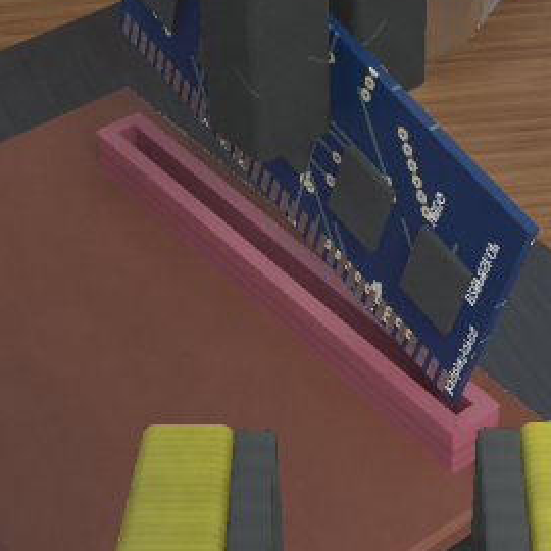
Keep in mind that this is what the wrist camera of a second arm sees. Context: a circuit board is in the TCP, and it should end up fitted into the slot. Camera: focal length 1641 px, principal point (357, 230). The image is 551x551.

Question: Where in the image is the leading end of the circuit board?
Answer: (277, 200)
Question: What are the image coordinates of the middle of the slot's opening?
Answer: (278, 255)
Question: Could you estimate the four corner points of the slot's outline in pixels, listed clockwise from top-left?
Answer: (118, 133), (135, 125), (472, 402), (454, 414)
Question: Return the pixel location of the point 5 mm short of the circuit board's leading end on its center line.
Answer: (284, 175)
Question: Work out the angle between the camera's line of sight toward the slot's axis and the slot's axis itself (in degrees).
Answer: 48.9
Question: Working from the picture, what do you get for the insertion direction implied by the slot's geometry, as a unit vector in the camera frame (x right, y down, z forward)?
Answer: [0.01, 0.76, 0.65]
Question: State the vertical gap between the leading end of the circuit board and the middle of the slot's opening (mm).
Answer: 9.6
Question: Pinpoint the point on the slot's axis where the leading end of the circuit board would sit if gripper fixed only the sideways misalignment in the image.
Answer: (275, 199)
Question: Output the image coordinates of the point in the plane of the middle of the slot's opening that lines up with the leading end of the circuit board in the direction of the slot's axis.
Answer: (280, 255)
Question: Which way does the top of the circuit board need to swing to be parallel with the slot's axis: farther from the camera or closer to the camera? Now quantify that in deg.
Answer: 10.2 deg farther
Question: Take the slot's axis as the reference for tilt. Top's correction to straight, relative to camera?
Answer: 10.2° away from the camera.
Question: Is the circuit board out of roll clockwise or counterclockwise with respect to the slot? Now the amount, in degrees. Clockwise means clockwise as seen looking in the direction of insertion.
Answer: 0.4 deg counterclockwise
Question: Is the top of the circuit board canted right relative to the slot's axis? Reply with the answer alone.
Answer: yes
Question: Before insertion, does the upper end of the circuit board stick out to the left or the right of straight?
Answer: right
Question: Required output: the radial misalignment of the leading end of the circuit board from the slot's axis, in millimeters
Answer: 0.2
